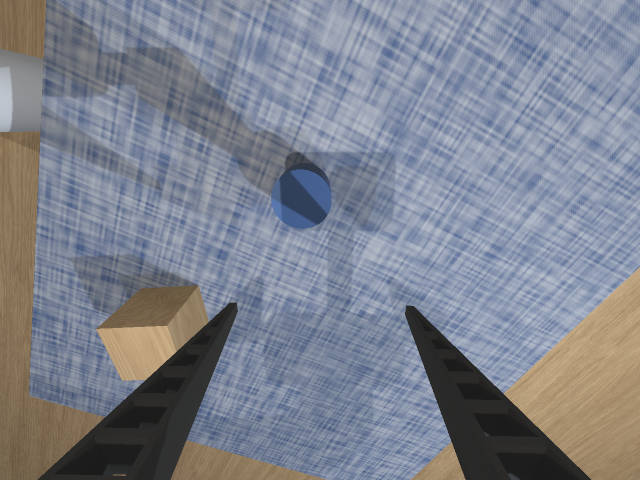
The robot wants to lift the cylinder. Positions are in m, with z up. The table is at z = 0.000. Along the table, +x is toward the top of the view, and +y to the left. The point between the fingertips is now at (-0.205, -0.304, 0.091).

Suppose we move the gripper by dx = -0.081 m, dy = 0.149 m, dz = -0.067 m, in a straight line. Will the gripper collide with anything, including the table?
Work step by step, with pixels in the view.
Path of the gripper's tip: (321, 308) to (172, 331)
Height above the table: 0.091 m to 0.024 m
After 0.090 m, a finger hits the cube at (165, 325).
Answer: Yes.
